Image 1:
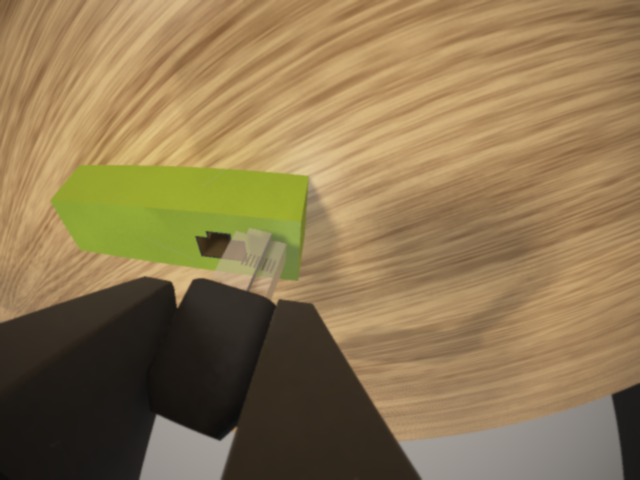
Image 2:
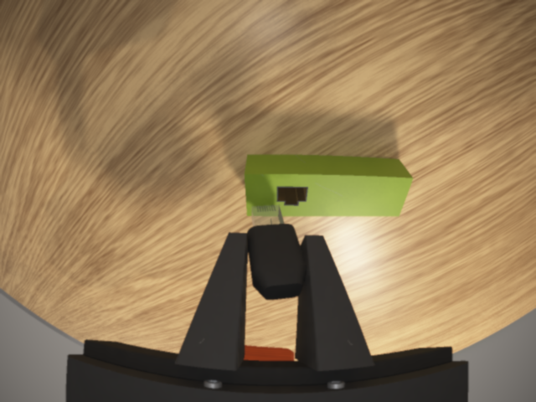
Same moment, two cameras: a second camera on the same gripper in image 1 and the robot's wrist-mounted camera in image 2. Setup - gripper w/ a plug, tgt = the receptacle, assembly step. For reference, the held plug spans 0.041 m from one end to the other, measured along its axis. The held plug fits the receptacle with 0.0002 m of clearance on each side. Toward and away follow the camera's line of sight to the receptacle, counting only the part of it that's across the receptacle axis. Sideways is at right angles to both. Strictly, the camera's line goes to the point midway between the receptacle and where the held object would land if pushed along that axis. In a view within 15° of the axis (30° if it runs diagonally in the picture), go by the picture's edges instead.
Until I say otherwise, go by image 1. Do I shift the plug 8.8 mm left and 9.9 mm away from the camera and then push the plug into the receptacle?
No. Swing the plug's tail end 8 degrees right and 4 degrees towards the camera, pivoting on its tip. Turn it 2 degrees counterclockwise, as seen from its tail end. Then make that move, and push it straight in.
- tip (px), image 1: (261, 246)
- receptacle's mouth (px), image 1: (221, 249)
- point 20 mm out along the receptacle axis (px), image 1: (198, 318)
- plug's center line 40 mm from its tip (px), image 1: (187, 421)
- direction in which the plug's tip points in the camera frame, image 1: [0.24, -0.74, 0.63]
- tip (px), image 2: (265, 211)
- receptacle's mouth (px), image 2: (292, 194)
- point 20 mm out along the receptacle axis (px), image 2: (295, 227)
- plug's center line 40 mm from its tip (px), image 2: (282, 289)
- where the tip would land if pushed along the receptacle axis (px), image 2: (265, 206)
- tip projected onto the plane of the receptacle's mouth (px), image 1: (264, 235)
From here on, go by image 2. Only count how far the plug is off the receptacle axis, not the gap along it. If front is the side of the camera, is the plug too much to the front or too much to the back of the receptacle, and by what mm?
Too much to the back, 6.1 mm.
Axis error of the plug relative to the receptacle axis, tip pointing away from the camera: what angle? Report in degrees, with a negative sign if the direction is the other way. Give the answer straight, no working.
+1
